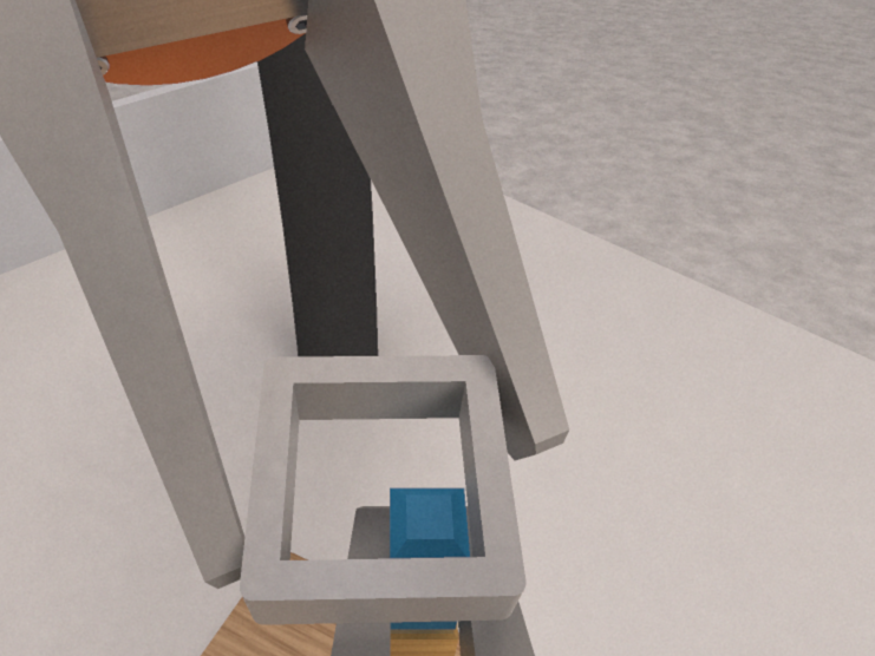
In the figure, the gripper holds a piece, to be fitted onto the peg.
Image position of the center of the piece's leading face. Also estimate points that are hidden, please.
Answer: x=380, y=496
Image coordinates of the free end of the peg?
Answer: x=429, y=516
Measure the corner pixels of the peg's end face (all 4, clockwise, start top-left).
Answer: x=406, y=495, x=450, y=495, x=453, y=539, x=407, y=539
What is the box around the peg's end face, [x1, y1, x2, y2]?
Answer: [406, 495, 453, 539]
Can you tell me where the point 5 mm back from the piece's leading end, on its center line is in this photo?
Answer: x=381, y=476
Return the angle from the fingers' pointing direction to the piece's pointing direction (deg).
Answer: 68
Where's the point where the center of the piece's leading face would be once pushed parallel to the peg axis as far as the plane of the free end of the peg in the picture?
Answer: x=380, y=503
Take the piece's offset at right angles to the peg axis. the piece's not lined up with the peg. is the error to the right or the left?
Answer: to the left
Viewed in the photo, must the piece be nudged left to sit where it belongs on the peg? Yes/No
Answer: No
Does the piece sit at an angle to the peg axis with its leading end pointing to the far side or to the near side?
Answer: far side
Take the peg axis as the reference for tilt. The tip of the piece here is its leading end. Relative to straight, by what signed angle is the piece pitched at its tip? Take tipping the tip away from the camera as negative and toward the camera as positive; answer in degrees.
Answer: -3°
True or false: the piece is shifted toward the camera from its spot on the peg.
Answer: False
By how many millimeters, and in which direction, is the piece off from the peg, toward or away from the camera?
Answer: 1.3 mm away from the camera
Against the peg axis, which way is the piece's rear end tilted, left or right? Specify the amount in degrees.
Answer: 1 degree right
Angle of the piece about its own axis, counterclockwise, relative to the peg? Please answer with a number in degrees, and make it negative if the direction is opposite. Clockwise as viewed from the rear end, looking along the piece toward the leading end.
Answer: +1
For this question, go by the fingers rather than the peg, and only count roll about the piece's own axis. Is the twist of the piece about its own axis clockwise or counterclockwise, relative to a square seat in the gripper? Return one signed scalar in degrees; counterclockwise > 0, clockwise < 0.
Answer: -22
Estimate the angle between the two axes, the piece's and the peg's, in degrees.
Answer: 3
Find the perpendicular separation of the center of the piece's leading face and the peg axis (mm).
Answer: 5.7
